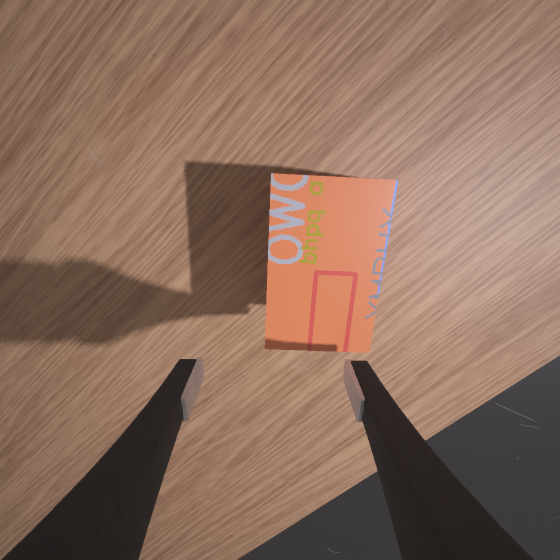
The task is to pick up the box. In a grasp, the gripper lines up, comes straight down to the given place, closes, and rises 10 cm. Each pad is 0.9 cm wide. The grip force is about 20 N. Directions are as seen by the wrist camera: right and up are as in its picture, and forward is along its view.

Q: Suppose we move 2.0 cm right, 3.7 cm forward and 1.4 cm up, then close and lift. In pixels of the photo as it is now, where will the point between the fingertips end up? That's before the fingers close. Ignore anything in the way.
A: (315, 316)

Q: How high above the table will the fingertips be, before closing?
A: 1.4 cm

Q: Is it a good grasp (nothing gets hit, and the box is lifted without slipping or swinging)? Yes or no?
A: Yes
